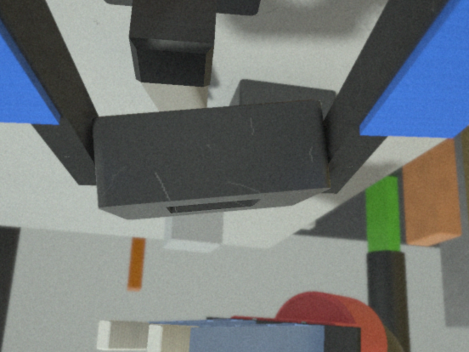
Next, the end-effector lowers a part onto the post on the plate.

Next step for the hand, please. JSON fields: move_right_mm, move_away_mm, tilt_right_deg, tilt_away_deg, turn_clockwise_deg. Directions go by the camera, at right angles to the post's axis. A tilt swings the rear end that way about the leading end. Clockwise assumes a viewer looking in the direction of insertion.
{"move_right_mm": -10.8, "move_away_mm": -2.5, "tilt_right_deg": -9, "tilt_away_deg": -10, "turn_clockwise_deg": 2}

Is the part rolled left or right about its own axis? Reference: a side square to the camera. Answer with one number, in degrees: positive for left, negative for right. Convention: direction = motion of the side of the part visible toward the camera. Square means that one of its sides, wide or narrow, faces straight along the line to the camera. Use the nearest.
-2
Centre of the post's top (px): [171, 69]
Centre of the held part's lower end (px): [206, 132]
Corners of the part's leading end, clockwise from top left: [89, 116], [323, 98], [285, 143], [123, 157]
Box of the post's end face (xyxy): [136, 48, 206, 87]
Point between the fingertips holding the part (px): [209, 168]
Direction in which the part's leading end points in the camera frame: [-0.09, -0.99, 0.10]
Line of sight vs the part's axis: 78°
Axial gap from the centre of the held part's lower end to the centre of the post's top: 18 mm
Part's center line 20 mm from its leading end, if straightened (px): [202, 201]
